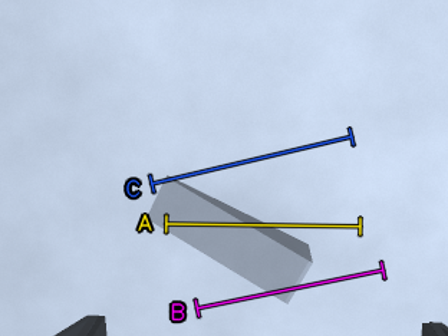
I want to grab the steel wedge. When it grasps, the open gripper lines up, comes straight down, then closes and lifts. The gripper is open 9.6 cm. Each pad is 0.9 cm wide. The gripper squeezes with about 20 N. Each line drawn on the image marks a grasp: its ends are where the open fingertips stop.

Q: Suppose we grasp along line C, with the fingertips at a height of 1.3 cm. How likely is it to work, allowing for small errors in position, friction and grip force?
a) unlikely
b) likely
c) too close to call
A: a
